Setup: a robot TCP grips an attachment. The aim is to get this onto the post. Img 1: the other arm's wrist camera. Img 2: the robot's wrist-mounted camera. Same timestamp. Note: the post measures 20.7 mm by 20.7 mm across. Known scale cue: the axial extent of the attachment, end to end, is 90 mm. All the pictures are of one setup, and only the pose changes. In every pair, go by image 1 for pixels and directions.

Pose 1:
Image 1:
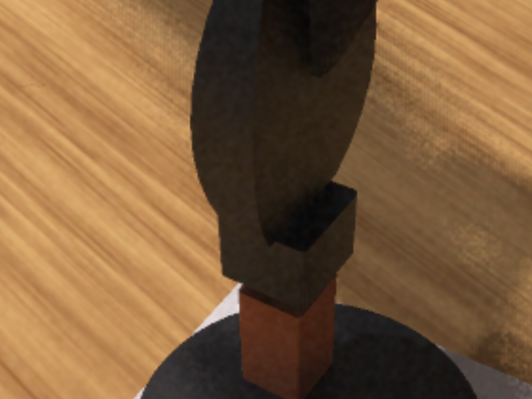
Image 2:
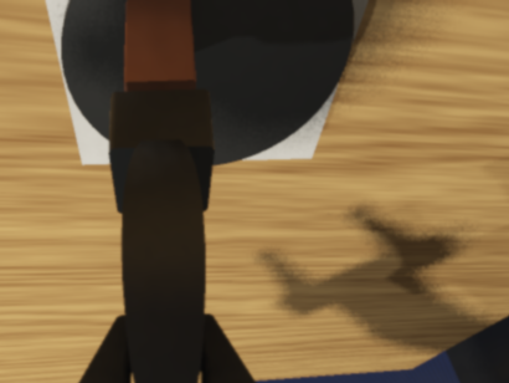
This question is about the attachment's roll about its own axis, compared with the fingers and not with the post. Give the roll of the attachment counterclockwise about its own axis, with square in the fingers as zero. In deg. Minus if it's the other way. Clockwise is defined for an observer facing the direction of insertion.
0
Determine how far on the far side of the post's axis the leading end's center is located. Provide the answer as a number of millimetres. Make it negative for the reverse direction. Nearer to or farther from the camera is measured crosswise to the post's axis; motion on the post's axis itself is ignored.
0.0
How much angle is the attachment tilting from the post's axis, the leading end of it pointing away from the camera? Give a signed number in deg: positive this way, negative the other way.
0
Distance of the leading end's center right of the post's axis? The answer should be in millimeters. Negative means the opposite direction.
0.0
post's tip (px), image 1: [287, 282]
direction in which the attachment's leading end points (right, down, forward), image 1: [0.09, 0.63, 0.77]
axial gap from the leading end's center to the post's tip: 7.5 mm

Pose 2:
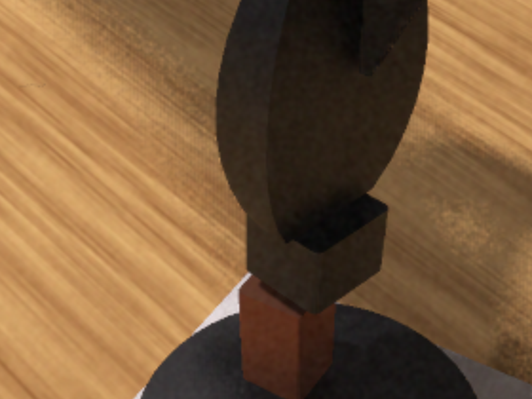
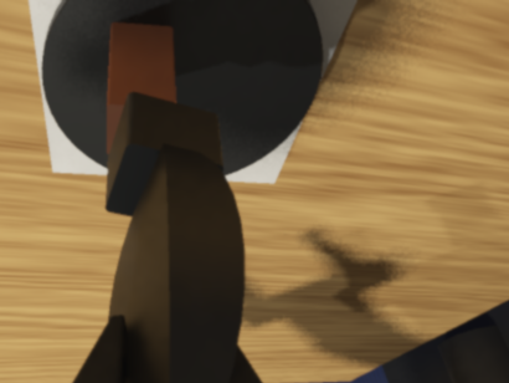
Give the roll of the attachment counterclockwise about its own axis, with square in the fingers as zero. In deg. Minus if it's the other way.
-19
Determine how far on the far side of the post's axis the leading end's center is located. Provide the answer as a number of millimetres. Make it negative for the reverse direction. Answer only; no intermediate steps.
-0.3
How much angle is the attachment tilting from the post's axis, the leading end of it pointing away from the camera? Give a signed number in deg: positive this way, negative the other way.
-3
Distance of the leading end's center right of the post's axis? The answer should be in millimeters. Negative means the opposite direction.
7.0
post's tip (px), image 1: [287, 282]
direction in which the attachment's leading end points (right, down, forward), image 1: [0.06, 0.68, 0.73]
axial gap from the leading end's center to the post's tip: 5.3 mm

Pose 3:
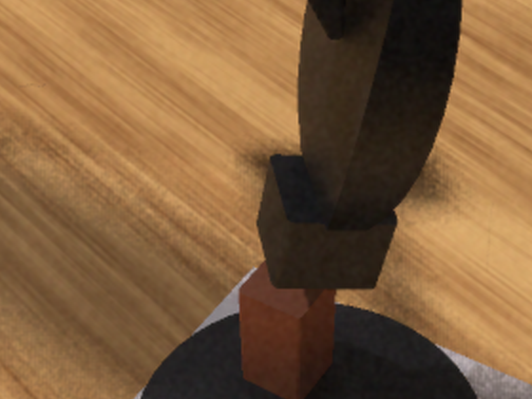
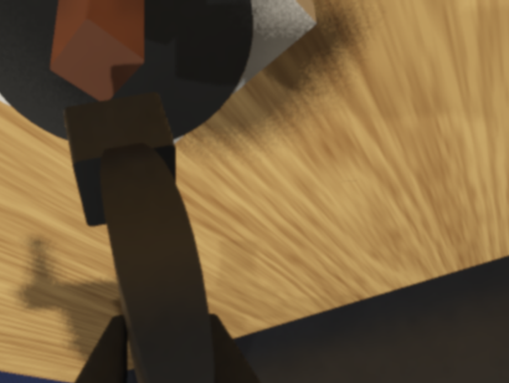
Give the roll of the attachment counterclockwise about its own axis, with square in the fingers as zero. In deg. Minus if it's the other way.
0
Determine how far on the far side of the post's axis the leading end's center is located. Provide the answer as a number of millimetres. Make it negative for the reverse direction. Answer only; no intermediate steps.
-8.9
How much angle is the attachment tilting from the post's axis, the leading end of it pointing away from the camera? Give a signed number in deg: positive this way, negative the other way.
-4
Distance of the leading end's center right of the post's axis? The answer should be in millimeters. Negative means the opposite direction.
7.1
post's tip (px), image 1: [287, 282]
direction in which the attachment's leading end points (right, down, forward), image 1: [-0.10, 0.67, 0.74]
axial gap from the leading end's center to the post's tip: 19.1 mm
